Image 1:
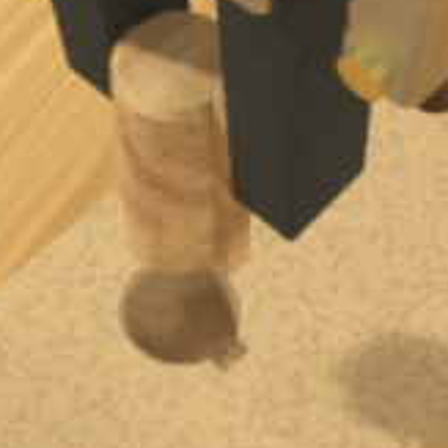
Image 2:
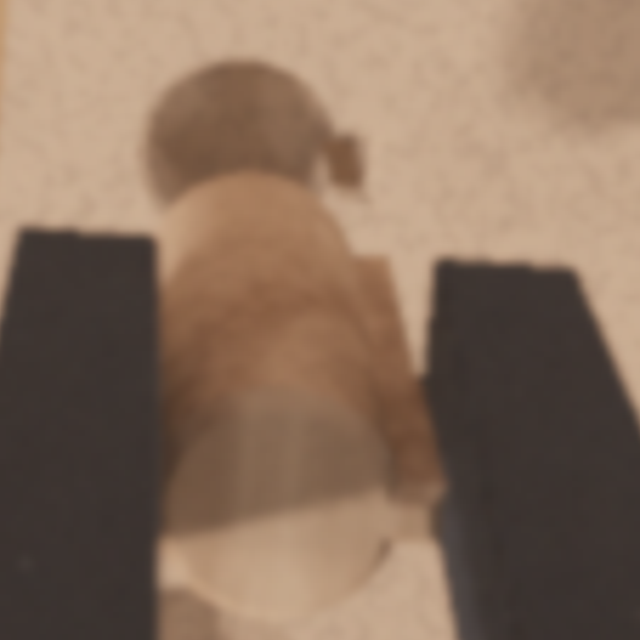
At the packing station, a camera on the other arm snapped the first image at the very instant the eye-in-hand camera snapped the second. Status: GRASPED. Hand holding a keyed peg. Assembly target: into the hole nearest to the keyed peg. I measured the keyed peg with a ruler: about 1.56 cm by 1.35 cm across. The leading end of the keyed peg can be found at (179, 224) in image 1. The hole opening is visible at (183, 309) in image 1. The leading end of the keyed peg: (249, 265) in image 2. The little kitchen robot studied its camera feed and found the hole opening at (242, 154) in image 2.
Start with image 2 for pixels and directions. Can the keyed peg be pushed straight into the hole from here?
Yes. It's lined up and straight, so guide it straight in.
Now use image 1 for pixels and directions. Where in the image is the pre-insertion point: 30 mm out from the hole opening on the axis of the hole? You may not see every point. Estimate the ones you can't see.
(182, 176)
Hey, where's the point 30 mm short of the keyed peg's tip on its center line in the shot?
(178, 70)
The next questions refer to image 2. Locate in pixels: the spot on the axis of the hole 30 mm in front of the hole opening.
(262, 334)
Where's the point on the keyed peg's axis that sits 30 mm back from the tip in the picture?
(275, 495)
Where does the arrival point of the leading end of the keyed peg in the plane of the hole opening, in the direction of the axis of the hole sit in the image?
(238, 155)
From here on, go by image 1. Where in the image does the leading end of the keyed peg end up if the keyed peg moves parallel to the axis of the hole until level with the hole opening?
(180, 308)
